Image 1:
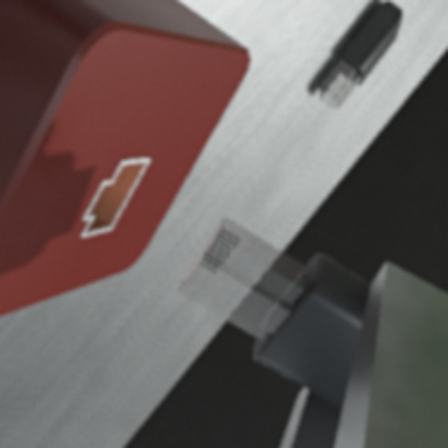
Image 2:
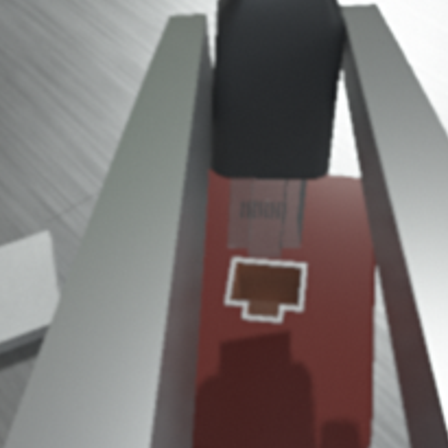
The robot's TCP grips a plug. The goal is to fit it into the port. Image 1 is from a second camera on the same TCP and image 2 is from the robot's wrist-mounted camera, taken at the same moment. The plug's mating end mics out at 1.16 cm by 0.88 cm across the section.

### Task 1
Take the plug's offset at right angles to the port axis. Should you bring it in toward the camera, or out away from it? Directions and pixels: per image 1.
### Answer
In toward the camera

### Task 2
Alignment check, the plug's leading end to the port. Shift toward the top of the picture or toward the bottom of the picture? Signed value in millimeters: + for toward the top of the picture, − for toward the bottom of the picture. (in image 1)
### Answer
-0.4

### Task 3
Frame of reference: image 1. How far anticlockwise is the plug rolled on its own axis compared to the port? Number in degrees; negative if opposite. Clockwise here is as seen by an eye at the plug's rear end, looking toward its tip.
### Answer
9

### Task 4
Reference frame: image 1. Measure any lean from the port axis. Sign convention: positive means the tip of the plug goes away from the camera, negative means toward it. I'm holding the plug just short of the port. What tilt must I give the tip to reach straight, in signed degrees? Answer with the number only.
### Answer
21

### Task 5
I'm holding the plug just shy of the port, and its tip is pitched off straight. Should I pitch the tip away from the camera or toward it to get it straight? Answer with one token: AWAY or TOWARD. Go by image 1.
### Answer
AWAY

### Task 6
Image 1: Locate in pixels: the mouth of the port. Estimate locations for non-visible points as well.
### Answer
(116, 196)

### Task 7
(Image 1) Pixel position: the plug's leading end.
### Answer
(200, 253)

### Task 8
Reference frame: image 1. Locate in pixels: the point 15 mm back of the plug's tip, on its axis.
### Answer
(285, 304)

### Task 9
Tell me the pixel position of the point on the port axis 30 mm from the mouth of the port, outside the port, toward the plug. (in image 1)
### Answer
(281, 313)

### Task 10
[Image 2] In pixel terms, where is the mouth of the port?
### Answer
(266, 283)

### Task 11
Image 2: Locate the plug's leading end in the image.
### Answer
(263, 234)

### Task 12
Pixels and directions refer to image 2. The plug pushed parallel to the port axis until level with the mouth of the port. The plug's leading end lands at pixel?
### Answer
(267, 277)

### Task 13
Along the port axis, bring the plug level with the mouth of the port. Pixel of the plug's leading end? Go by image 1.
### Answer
(120, 196)

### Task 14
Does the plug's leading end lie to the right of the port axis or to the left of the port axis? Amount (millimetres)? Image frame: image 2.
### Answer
0.3 mm right
